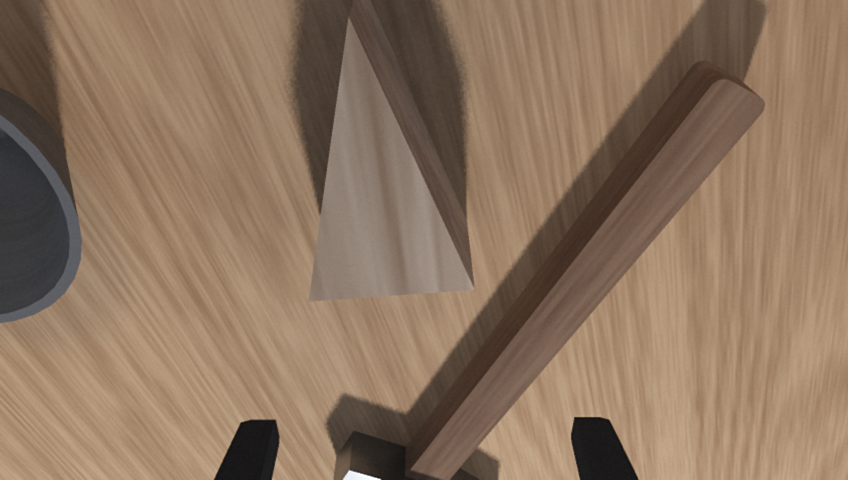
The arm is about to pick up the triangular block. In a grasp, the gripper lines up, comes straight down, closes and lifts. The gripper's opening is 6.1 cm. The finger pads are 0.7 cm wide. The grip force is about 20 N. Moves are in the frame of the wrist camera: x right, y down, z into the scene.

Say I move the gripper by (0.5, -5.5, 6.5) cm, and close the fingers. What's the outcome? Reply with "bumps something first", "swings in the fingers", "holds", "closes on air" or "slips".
bumps something first
